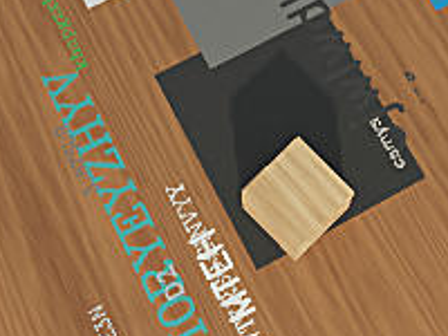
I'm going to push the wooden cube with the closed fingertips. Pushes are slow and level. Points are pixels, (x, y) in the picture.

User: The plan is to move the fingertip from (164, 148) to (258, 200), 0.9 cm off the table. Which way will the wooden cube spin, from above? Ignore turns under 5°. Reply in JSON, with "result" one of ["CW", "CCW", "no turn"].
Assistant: {"result": "CCW"}

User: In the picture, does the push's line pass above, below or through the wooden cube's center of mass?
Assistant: Below it

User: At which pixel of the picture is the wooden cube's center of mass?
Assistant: (296, 199)
